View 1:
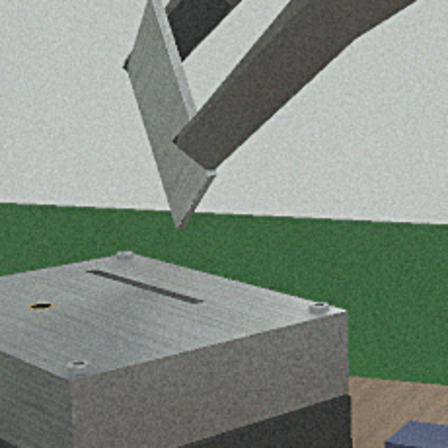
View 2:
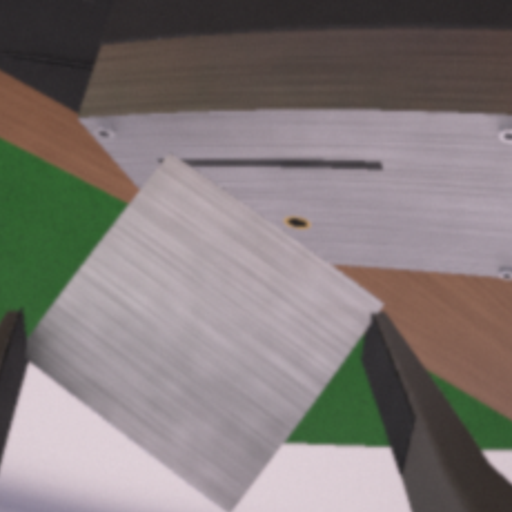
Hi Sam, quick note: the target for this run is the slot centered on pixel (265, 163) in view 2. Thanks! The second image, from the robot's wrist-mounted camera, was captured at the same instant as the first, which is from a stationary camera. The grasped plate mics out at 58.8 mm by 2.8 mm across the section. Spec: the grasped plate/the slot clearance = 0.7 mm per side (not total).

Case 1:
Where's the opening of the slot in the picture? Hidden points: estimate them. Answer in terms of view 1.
(141, 285)
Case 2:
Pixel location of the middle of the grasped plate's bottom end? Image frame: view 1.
(195, 204)
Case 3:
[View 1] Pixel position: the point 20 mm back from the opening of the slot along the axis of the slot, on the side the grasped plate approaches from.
(138, 221)
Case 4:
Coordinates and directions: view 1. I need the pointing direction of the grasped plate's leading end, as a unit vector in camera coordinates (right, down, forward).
[0.31, 0.94, -0.16]
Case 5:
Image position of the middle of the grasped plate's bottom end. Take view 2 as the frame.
(275, 226)
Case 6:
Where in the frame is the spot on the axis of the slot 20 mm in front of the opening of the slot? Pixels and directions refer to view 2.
(251, 232)
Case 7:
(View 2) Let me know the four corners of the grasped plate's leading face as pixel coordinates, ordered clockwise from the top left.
(170, 152), (384, 303), (381, 305), (171, 156)
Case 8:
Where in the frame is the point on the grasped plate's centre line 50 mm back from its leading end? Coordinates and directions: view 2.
(140, 407)
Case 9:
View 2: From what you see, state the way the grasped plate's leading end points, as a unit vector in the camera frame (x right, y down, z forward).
[0.60, -0.80, 0.03]
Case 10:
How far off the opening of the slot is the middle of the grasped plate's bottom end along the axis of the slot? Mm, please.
24.6 mm
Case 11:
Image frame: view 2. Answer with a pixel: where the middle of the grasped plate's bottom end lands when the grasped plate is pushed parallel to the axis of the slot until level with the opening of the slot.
(292, 134)
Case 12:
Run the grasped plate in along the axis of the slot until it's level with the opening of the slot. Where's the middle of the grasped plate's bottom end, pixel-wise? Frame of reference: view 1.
(198, 283)
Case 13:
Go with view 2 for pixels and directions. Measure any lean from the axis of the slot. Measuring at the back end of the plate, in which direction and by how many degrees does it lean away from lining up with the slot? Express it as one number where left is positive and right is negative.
+25°
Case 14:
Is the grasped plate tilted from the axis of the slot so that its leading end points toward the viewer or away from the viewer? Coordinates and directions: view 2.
Toward
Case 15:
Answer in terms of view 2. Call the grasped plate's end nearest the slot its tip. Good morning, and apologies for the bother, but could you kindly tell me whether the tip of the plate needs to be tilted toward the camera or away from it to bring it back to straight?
Away
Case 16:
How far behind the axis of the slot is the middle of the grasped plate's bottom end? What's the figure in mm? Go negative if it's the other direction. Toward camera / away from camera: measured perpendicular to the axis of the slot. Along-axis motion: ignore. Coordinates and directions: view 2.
-16.4
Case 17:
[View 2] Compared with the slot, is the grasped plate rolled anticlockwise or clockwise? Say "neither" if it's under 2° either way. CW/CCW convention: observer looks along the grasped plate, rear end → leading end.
Clockwise
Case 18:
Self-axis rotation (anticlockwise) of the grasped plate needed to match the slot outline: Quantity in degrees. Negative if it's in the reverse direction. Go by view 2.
22
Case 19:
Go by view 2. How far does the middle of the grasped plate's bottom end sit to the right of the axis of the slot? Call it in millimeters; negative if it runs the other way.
5.2
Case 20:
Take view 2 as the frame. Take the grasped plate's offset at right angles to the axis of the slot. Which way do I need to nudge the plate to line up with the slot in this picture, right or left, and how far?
Left, 5.2 mm
